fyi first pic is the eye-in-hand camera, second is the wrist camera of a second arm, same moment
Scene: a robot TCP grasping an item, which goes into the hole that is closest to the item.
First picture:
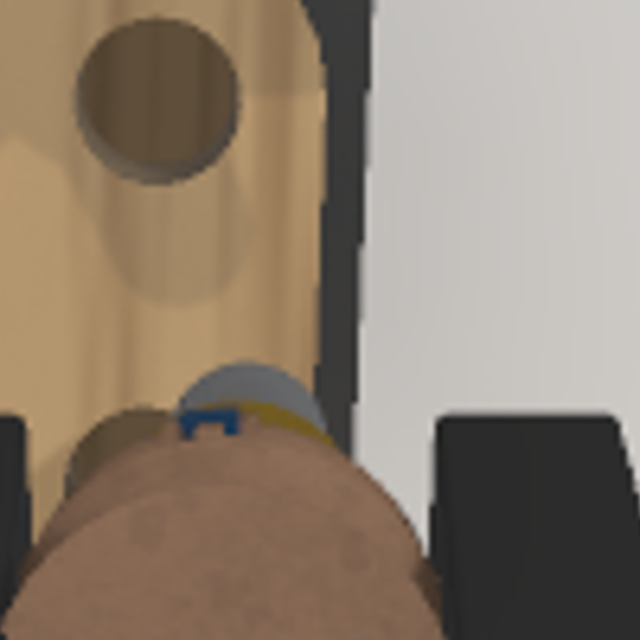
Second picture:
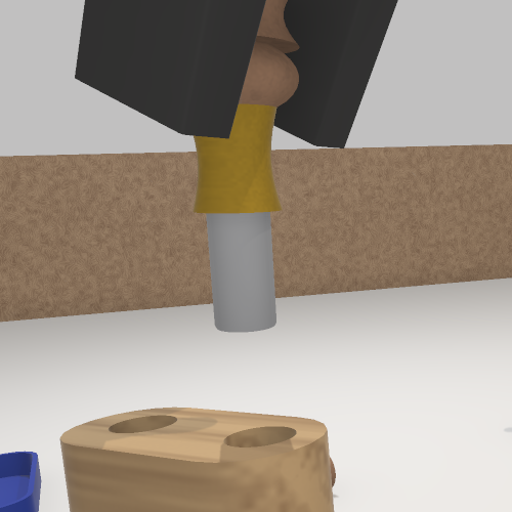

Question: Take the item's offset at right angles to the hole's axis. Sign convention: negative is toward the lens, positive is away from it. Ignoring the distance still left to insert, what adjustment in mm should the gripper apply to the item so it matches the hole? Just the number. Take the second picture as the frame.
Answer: -9.6

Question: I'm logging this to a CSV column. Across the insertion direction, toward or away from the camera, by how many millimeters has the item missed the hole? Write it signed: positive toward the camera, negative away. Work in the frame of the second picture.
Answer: -9.6

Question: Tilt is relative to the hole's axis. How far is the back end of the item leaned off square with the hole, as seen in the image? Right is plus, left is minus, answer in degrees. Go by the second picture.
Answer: 2°

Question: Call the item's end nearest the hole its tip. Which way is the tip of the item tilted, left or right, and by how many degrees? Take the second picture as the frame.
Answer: Left, 2 degrees

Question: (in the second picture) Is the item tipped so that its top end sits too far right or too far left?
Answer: right

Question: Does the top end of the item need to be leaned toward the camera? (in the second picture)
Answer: No

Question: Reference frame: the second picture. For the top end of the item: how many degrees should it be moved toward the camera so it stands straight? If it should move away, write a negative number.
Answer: -5°
